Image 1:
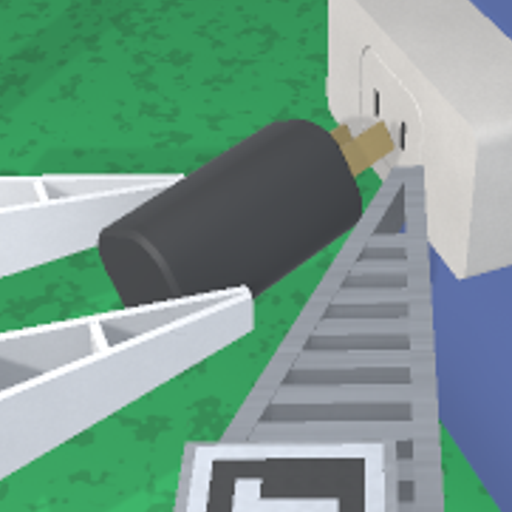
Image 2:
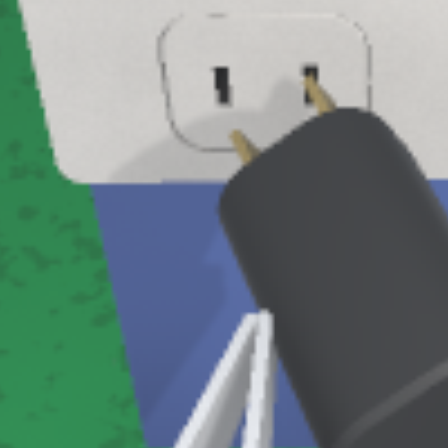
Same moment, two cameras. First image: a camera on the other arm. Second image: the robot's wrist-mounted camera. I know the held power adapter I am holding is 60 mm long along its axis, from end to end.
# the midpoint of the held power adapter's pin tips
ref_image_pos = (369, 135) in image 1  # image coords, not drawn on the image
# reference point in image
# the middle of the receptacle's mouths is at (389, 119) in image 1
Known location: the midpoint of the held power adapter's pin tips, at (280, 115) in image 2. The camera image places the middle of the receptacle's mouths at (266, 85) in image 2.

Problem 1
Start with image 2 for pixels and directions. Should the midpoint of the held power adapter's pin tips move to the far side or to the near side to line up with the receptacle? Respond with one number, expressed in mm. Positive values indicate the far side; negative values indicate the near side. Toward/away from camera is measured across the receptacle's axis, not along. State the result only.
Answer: -0.7
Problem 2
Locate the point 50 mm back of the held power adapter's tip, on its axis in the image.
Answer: (412, 375)
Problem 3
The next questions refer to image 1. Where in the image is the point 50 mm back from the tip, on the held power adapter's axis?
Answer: (185, 259)
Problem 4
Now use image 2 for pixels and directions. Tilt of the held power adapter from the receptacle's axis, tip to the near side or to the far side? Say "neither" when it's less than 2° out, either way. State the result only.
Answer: neither
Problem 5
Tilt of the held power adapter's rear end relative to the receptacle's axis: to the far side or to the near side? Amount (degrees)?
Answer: far side, 1.3°
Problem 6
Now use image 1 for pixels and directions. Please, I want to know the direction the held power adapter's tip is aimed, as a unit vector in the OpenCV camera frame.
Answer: [0.72, -0.47, 0.51]
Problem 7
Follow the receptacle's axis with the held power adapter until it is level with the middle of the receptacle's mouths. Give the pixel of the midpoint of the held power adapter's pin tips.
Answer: (393, 129)
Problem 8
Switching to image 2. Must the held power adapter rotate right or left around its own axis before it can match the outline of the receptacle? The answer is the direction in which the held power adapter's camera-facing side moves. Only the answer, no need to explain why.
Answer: right
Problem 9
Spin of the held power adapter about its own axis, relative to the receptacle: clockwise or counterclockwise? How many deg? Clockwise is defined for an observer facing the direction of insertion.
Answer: counterclockwise, 29.2°
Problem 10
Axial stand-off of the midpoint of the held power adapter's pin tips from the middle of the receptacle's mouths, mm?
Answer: 5.6 mm
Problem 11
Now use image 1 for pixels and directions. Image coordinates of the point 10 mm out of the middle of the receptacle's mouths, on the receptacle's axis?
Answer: (346, 130)
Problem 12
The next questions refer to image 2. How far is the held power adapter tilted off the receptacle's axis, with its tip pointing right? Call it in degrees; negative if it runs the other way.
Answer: -21.9
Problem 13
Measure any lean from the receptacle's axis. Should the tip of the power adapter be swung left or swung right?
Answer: It should be swung right.
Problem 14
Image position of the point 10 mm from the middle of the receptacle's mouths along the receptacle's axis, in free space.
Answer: (262, 128)
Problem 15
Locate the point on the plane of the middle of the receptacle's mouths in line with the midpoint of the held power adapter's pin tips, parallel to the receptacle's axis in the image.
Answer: (282, 91)
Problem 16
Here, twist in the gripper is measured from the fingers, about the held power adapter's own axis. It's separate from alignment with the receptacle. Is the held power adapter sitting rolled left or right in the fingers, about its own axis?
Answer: left
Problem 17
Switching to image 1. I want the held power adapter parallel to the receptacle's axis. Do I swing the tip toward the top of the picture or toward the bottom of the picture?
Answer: down
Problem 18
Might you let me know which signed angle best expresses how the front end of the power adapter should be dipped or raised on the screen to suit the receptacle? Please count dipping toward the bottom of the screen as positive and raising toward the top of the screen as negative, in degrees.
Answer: +16.6°
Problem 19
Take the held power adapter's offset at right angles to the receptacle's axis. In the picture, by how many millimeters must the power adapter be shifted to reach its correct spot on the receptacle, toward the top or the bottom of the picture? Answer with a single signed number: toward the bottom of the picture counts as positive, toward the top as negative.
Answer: -2.2 mm
